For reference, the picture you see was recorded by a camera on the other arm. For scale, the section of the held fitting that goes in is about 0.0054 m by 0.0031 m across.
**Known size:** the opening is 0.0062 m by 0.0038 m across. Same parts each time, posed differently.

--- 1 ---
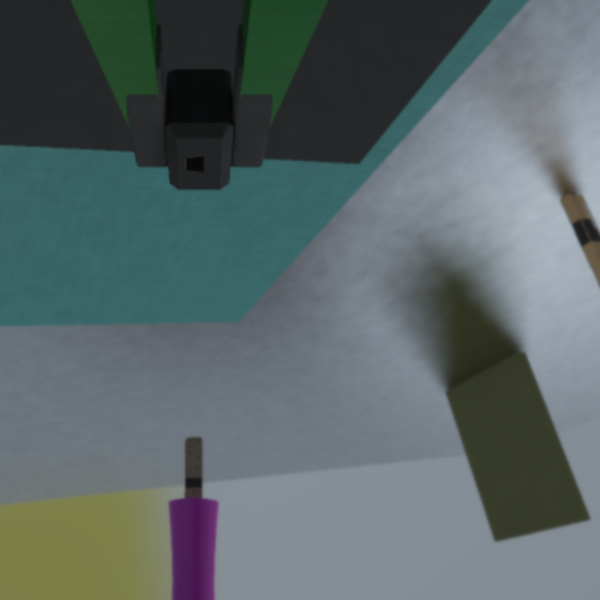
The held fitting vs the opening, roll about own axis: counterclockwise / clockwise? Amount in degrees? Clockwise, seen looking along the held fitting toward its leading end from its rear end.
0 degrees
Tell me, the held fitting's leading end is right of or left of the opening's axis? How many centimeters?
0.0 cm
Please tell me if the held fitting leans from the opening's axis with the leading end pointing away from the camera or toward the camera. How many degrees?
0 degrees
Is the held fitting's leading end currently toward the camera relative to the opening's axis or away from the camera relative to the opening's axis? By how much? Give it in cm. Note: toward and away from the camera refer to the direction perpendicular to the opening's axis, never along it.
0.0 cm
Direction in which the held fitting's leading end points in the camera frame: [0.00, -0.90, 0.43]

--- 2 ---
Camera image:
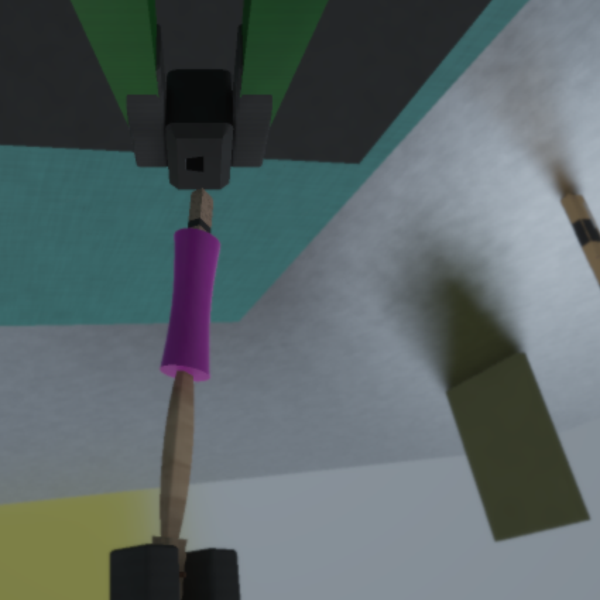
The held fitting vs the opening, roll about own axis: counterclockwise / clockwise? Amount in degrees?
26 degrees counterclockwise
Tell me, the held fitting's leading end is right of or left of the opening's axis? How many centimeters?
0.2 cm right
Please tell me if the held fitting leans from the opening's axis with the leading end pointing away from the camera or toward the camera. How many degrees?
3 degrees toward
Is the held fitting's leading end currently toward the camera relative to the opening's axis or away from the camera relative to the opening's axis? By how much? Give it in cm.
0.0 cm
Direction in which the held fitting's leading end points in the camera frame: [0.08, -0.92, 0.37]

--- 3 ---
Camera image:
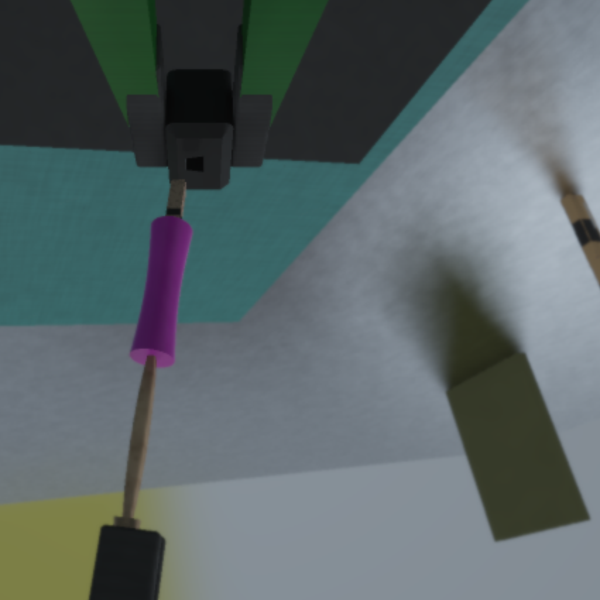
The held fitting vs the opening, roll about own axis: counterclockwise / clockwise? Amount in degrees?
0 degrees
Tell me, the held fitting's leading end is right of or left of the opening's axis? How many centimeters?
0.3 cm left
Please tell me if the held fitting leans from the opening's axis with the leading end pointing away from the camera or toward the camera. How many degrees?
2 degrees toward
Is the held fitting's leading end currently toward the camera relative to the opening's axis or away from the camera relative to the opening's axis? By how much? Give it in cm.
0.1 cm away
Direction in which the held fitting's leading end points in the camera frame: [0.12, -0.91, 0.39]

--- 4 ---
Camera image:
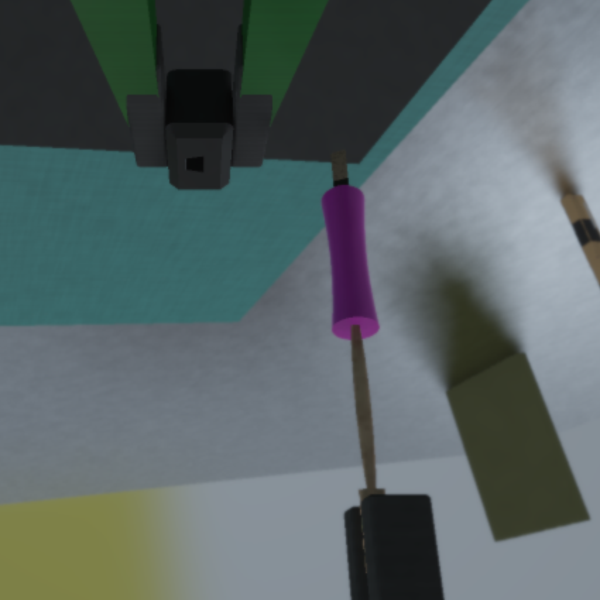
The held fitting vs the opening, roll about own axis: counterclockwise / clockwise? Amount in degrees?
13 degrees counterclockwise
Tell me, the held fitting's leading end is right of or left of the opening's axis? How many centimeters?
3.1 cm right
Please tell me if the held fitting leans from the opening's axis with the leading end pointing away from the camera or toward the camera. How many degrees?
0 degrees
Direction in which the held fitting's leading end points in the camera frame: [0.00, -0.90, 0.43]

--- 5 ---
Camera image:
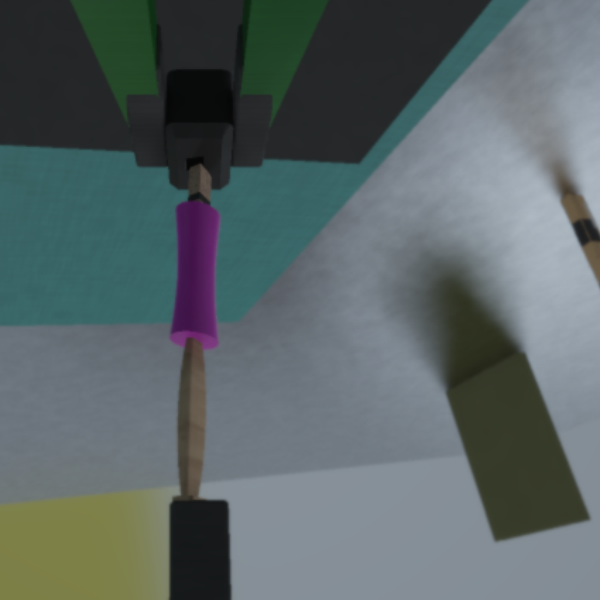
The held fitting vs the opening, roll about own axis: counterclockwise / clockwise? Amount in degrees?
26 degrees counterclockwise
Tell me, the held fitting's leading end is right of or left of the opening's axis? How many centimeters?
0.1 cm right
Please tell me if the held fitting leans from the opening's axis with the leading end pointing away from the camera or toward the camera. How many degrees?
2 degrees toward
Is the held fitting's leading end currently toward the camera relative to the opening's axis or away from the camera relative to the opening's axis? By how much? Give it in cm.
0.2 cm away
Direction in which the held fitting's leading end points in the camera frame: [0.03, -0.92, 0.39]

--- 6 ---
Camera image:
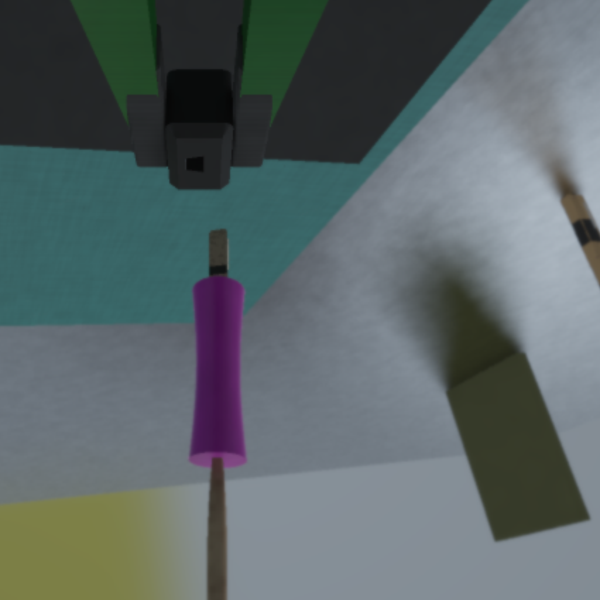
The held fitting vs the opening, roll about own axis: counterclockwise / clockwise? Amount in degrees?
4 degrees counterclockwise
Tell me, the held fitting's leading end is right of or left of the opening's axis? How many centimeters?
0.5 cm right
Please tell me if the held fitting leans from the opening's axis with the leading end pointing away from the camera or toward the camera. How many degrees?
0 degrees
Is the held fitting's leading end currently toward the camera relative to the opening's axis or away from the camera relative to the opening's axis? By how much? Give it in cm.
1.9 cm toward
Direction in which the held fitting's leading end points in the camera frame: [0.02, -0.90, 0.43]

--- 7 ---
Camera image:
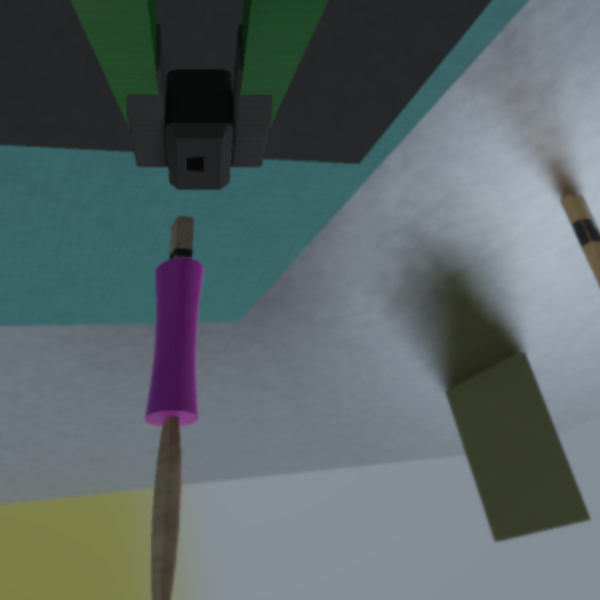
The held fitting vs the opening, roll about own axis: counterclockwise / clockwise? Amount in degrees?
20 degrees clockwise
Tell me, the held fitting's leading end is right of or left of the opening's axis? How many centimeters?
0.3 cm left
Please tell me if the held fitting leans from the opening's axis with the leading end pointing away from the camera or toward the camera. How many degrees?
0 degrees
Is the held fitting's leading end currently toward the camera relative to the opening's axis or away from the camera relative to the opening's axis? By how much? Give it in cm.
0.8 cm toward
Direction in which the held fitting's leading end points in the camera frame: [0.04, -0.90, 0.42]

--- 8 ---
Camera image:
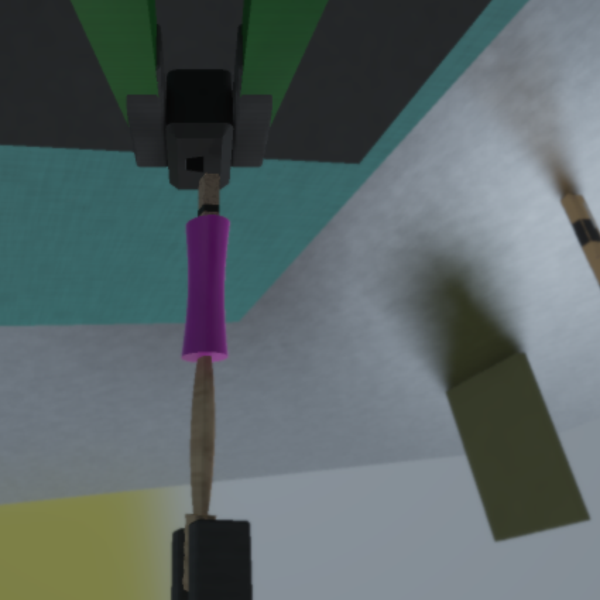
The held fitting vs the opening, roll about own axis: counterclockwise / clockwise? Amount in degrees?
20 degrees clockwise
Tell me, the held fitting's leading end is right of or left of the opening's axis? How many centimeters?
0.3 cm right
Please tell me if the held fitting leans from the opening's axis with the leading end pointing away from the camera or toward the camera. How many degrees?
8 degrees toward
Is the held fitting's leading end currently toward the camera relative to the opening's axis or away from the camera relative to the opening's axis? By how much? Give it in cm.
0.0 cm
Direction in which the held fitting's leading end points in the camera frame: [0.03, -0.96, 0.29]
